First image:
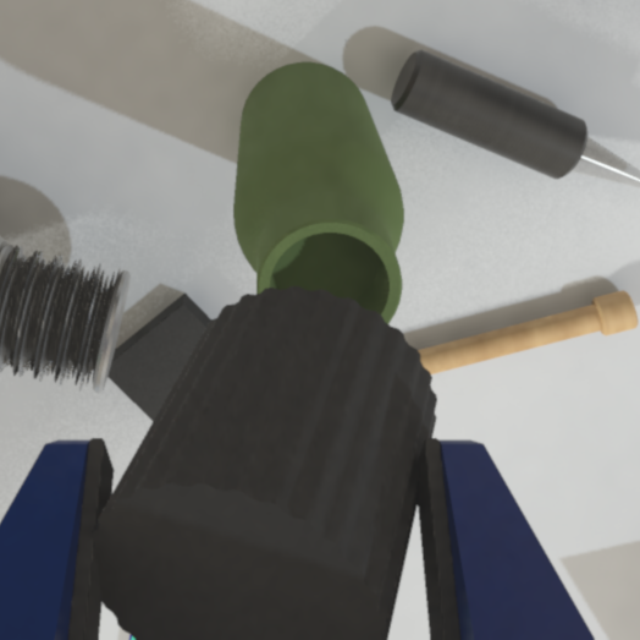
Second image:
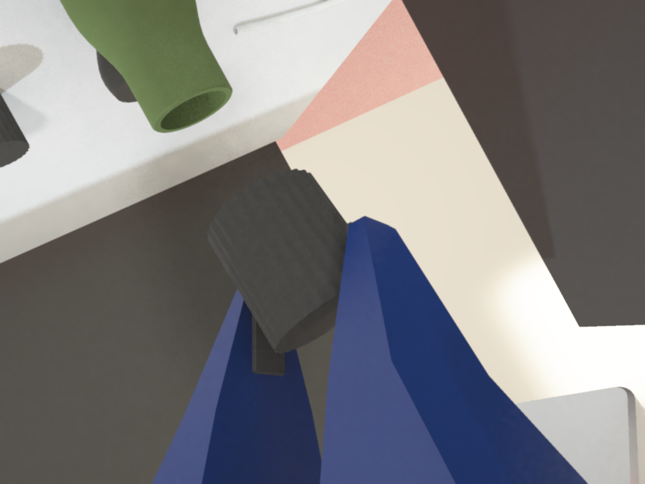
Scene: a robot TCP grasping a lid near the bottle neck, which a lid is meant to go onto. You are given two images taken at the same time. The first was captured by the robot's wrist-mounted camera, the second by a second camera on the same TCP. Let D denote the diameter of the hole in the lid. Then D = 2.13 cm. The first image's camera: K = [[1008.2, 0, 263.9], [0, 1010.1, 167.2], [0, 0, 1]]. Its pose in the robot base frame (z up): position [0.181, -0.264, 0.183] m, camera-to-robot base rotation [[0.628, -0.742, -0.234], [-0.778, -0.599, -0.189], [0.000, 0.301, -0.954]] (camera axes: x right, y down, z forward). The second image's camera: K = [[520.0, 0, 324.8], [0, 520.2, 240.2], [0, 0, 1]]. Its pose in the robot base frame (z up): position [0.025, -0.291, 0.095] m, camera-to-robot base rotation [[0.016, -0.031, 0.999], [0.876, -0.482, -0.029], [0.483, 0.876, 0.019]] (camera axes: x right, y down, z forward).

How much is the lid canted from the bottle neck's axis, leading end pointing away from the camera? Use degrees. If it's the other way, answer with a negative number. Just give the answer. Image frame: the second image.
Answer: 20
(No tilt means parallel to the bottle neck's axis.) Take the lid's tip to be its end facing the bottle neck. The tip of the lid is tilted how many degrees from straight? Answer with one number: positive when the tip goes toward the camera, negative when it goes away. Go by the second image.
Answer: -20°
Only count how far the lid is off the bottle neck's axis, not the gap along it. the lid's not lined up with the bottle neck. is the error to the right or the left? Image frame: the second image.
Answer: to the right
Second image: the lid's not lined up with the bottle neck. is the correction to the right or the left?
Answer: to the left
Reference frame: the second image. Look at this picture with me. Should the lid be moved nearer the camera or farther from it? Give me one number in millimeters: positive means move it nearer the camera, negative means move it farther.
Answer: -2.2 mm
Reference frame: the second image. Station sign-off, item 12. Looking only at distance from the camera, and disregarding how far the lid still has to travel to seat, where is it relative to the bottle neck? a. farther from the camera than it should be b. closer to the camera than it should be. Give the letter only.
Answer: b
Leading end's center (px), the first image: [313, 389]
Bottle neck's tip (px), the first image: [329, 288]
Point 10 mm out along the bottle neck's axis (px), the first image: [334, 321]
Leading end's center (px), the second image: [262, 210]
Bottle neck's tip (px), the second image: [194, 110]
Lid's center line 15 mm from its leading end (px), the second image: [298, 264]
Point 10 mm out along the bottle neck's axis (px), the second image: [215, 149]
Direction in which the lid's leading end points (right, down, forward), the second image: [-0.54, -0.78, 0.32]
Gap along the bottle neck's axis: 0.0273 m
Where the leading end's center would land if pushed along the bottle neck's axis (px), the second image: [203, 102]
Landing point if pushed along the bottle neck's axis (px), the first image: [304, 286]
